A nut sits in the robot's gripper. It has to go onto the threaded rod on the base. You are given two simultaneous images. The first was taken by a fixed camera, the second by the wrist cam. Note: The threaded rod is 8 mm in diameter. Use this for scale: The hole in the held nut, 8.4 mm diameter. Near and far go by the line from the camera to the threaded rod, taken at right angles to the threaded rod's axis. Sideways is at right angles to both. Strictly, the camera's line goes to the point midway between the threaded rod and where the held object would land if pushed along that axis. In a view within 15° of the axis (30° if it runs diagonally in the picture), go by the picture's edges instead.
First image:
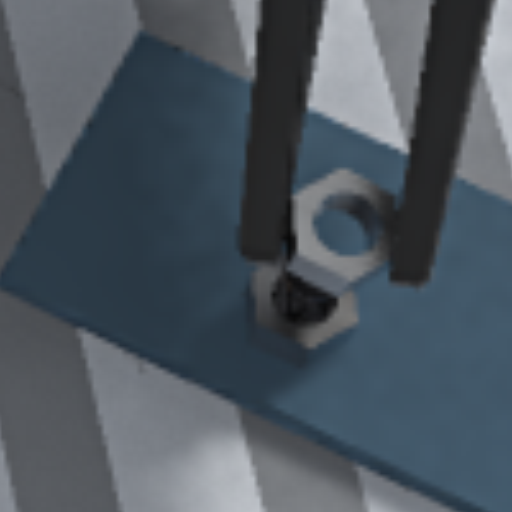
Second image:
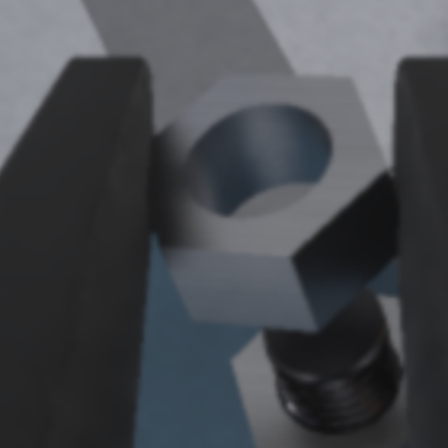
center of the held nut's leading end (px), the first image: (333, 241)
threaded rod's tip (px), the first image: (314, 273)
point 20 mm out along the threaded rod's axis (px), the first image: (344, 201)
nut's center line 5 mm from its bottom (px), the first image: (343, 228)
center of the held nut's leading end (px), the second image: (287, 238)
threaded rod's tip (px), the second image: (323, 324)
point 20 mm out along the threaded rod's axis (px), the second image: (266, 132)
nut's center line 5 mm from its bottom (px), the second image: (265, 181)
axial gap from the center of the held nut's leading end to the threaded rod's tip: 10 mm
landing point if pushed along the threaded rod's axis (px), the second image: (313, 323)
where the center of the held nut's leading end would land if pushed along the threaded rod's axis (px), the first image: (319, 275)

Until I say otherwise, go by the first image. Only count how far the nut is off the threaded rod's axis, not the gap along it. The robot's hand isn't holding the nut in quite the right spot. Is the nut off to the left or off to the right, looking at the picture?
It's off to the right.

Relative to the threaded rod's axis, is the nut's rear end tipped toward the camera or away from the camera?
toward

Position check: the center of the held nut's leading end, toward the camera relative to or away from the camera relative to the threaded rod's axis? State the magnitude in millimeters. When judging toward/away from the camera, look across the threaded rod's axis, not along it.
0 mm

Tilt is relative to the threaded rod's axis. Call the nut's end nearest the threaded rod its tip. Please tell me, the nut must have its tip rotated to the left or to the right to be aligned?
To the right.

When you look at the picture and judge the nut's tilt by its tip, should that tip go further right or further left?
The tip should go further right.

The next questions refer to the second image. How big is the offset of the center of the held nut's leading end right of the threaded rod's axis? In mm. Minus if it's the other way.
-1
